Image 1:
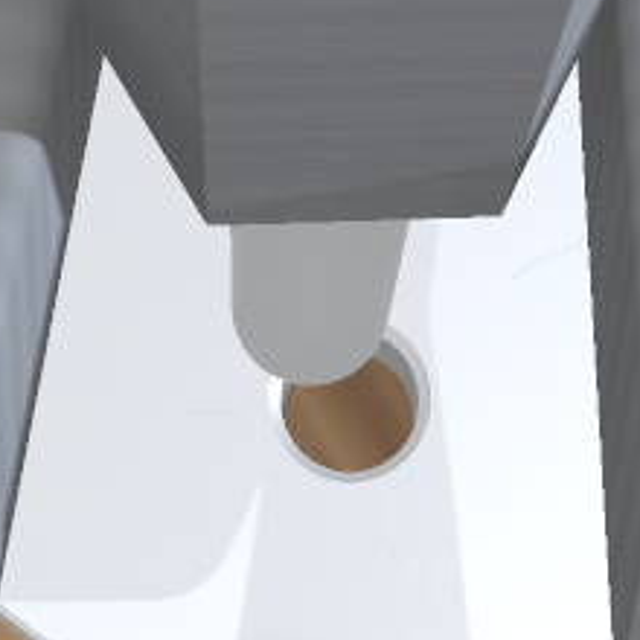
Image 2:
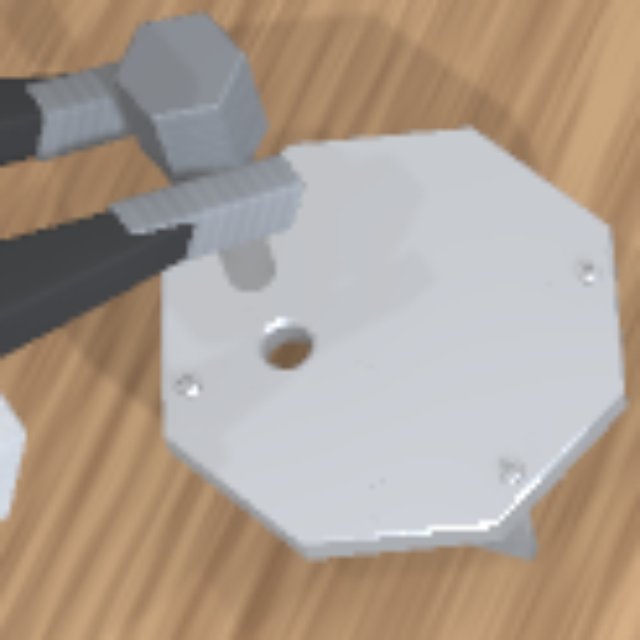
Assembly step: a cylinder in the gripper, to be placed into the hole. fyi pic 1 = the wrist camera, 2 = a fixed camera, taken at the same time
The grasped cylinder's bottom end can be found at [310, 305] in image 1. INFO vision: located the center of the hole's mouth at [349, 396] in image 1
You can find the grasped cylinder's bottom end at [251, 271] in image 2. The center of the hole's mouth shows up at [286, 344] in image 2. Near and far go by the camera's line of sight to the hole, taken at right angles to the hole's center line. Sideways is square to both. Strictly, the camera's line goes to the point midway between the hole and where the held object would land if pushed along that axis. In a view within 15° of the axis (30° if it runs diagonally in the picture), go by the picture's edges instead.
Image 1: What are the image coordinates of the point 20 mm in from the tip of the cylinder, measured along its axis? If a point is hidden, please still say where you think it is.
[321, 198]
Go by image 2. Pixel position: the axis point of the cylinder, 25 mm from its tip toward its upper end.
[227, 203]
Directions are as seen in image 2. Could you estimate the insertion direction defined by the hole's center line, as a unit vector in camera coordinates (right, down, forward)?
[0.02, 0.44, 0.90]
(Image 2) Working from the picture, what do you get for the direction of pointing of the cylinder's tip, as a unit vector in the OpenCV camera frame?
[0.02, 0.43, 0.90]
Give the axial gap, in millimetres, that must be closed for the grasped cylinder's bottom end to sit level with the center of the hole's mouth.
24.9 mm
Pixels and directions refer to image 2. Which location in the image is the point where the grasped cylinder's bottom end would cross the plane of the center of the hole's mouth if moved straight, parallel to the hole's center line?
[274, 335]
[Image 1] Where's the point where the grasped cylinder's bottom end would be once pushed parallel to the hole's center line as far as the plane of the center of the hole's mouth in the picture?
[305, 406]
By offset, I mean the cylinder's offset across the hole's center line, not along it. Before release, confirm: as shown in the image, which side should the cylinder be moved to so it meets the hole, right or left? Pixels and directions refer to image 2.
Right
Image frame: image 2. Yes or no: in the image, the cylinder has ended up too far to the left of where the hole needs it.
Yes
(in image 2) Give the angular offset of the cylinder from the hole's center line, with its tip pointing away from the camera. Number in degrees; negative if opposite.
+1
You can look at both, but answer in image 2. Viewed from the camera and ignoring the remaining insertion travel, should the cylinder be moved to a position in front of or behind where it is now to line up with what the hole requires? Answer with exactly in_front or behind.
in_front
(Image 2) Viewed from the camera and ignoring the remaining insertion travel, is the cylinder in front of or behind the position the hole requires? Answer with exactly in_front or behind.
behind
